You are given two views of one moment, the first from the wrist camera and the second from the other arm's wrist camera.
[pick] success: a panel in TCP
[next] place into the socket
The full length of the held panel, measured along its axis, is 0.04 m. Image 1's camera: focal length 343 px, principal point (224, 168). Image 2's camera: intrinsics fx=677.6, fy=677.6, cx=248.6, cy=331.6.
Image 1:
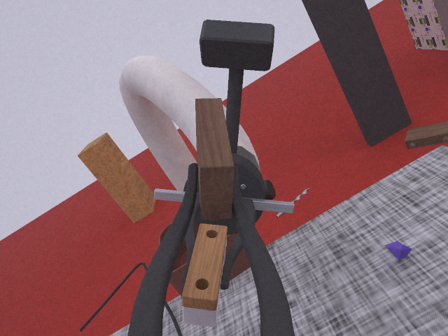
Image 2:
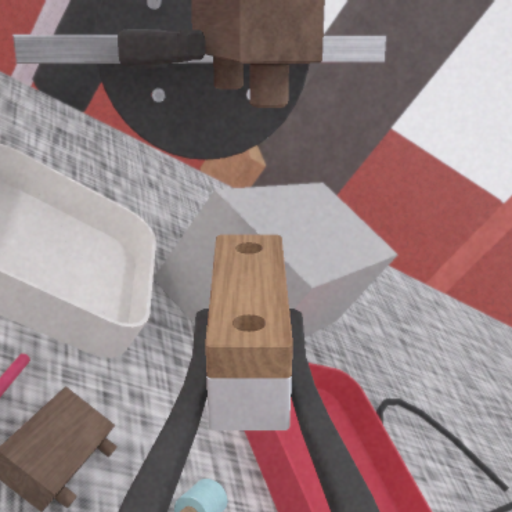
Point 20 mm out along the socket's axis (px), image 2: (249, 206)
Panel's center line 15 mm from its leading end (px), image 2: (246, 17)
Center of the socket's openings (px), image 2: (249, 281)

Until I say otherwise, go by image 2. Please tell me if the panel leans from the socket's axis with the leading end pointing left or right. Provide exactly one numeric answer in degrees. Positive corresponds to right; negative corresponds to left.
0
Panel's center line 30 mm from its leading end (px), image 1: (212, 144)

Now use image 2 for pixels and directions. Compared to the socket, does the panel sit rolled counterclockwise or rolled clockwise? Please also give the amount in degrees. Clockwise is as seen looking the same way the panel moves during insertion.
Counterclockwise, 12°
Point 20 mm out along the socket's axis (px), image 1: (208, 232)
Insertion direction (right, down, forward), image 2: [0.00, 0.85, 0.53]

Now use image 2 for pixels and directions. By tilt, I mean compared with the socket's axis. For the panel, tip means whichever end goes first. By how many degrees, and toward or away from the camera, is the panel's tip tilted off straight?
7 degrees, toward the camera.

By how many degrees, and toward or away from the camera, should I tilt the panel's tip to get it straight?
7 degrees, away from the camera.
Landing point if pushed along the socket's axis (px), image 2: (246, 292)
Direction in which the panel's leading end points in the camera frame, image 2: [0.00, 0.91, 0.41]
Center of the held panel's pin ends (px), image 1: (211, 189)

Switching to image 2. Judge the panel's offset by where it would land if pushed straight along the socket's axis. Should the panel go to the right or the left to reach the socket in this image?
The right

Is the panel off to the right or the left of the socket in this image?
The left
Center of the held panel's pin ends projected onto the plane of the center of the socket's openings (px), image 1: (209, 250)
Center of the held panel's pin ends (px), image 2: (246, 96)
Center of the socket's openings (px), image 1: (207, 257)

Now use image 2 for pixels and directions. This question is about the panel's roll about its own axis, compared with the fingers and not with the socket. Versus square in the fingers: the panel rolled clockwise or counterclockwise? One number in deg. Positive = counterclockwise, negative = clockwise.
5

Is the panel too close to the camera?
Yes.

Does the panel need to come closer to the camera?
No.
